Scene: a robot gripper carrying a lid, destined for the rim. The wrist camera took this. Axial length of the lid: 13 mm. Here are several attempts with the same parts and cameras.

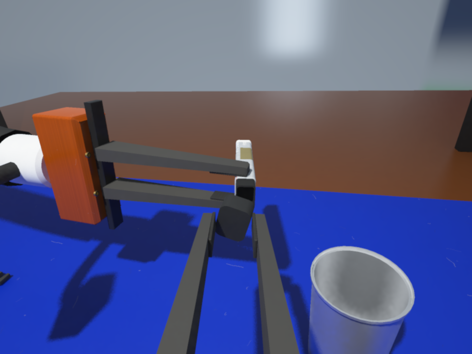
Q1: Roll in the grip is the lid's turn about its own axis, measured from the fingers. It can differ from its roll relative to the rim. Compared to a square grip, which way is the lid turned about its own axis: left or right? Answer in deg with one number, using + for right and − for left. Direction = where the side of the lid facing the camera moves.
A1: 13

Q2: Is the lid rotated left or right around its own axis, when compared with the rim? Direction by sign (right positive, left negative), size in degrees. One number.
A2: 14

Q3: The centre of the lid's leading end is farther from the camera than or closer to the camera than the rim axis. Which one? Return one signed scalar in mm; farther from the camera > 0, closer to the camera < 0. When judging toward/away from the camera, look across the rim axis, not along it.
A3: 3.0

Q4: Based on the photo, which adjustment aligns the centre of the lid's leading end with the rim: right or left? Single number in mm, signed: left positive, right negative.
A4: -5.9

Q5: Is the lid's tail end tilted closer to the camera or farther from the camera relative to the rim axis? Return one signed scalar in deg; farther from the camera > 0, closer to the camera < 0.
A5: 6
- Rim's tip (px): (245,197)
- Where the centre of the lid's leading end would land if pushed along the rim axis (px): (236,201)
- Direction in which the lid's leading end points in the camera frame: [0.23, -0.49, 0.84]
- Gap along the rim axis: 14.1 mm

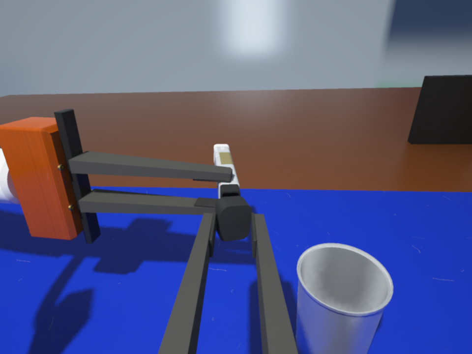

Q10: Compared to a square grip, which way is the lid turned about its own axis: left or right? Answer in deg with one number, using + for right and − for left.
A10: 5

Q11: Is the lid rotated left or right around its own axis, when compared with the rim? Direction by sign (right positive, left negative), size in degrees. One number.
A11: 5

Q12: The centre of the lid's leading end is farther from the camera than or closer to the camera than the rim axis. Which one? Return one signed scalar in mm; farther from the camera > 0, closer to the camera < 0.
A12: -0.8

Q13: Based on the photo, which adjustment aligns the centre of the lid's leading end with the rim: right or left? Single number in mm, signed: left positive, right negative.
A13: -2.1

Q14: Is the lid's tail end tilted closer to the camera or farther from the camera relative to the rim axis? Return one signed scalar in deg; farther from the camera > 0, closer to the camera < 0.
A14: 2
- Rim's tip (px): (230,203)
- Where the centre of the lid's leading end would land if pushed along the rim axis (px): (227,202)
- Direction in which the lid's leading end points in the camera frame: [-0.32, -0.39, 0.86]
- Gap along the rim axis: 14.1 mm

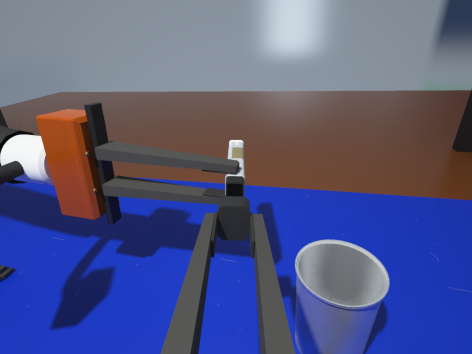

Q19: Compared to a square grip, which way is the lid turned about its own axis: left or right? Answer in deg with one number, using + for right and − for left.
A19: 0

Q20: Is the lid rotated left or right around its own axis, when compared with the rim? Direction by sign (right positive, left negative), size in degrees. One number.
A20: 0

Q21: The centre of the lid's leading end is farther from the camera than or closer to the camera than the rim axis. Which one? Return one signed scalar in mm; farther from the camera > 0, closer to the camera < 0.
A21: 0.0

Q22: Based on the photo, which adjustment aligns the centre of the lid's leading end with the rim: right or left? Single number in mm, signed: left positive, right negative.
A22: 0.0

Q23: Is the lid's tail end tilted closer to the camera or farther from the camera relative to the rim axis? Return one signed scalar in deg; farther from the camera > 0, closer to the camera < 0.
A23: 0
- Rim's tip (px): (234,193)
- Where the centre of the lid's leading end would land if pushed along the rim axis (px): (234,193)
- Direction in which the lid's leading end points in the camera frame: [0.01, -0.40, 0.91]
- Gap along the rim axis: 27.5 mm

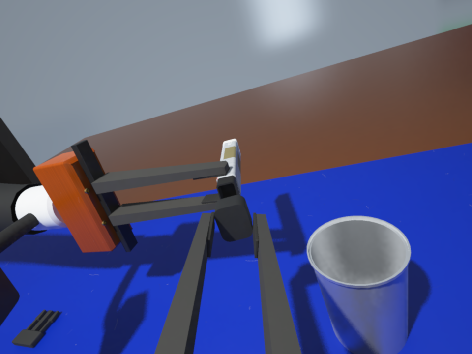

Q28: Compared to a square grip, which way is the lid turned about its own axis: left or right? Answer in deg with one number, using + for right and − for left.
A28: -18

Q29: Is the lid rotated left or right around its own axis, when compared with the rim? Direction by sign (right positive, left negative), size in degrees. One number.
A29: -2

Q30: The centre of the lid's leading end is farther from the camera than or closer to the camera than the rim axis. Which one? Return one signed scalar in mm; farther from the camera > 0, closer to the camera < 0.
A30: 1.6

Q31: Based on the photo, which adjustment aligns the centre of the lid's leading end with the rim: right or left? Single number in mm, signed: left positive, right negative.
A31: 4.7

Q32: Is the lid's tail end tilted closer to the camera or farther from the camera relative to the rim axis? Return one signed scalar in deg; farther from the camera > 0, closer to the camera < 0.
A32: 0
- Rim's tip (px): (228,194)
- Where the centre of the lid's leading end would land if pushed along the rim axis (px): (234,196)
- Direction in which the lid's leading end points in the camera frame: [0.01, -0.40, 0.91]
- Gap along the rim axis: 22.3 mm

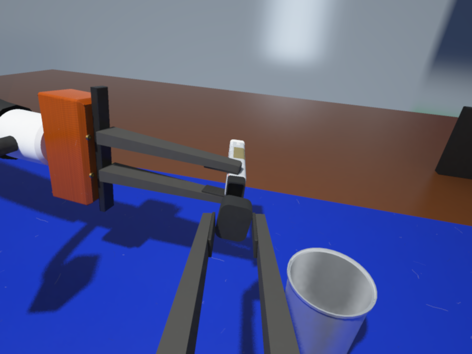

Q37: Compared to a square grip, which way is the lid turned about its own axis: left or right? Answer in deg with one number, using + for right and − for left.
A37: 13

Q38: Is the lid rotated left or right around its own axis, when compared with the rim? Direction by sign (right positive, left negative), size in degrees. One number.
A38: 6

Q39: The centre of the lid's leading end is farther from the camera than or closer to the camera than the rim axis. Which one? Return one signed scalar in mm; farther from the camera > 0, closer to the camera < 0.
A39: 0.0

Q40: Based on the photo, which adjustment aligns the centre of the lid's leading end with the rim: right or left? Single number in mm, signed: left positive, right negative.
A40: -0.2

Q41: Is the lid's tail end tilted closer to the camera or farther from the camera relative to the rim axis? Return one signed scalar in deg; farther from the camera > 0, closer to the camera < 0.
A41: 0
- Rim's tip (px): (235,193)
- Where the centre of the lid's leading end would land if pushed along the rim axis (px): (234,193)
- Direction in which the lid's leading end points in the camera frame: [0.01, -0.41, 0.91]
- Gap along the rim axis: 27.7 mm

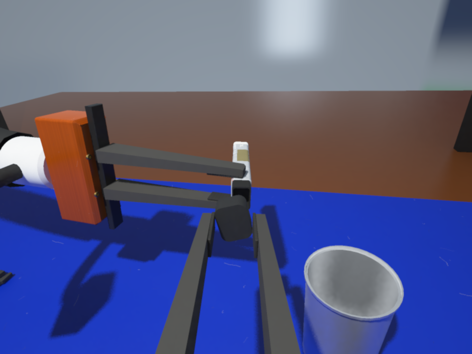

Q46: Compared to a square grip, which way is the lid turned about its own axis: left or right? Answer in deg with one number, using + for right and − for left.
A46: -15

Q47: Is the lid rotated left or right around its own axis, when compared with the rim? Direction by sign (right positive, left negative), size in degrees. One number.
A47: -15

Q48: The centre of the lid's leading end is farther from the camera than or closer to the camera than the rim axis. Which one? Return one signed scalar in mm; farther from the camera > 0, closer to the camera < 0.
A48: 0.5

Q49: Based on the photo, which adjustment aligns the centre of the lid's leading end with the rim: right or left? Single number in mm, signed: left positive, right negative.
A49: -4.8

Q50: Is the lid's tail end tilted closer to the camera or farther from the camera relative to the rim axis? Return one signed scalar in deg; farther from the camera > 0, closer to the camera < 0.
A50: 0
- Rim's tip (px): (241,198)
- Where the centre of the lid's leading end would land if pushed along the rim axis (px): (234,198)
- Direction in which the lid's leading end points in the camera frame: [0.01, -0.40, 0.91]
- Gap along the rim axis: 19.2 mm
